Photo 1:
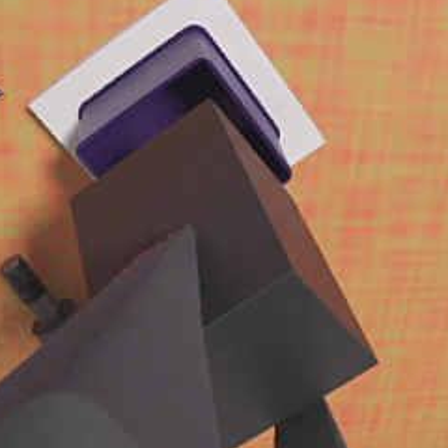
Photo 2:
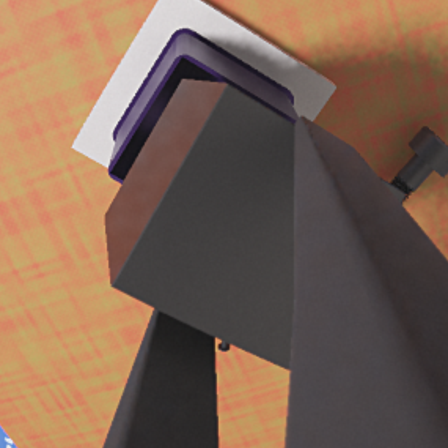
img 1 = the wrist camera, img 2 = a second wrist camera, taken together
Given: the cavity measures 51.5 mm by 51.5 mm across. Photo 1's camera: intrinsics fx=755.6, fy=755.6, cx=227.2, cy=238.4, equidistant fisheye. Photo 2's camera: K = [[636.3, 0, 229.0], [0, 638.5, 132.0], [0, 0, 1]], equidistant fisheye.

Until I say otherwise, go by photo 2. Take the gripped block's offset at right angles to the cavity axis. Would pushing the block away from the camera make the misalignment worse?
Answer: Yes

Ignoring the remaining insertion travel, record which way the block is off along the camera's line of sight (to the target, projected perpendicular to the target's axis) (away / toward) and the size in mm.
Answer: Away, 1.3 mm

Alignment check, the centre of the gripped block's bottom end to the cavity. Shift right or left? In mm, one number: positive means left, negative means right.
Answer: 0.4

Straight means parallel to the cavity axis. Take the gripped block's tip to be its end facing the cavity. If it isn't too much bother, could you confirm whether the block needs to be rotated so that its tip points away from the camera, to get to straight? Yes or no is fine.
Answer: No

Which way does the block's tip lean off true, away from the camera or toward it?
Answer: Away

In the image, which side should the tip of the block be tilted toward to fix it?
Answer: Right

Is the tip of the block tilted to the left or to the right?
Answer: The tip is tilted to the left.
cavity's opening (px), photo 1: (185, 163)
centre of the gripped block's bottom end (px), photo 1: (185, 197)
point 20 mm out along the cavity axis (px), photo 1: (189, 188)
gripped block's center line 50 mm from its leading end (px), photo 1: (231, 318)
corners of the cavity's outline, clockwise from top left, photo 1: (77, 150), (203, 59), (290, 175), (170, 255)
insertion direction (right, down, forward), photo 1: [-0.11, -0.49, 0.86]
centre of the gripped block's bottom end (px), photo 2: (209, 185)
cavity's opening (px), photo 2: (205, 151)
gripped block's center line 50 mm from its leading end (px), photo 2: (245, 220)
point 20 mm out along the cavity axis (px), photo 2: (207, 174)
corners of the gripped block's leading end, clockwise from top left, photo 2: (182, 78), (310, 155), (235, 284), (104, 215)
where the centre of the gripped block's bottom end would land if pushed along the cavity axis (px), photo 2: (206, 155)
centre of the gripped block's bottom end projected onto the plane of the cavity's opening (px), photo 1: (181, 163)
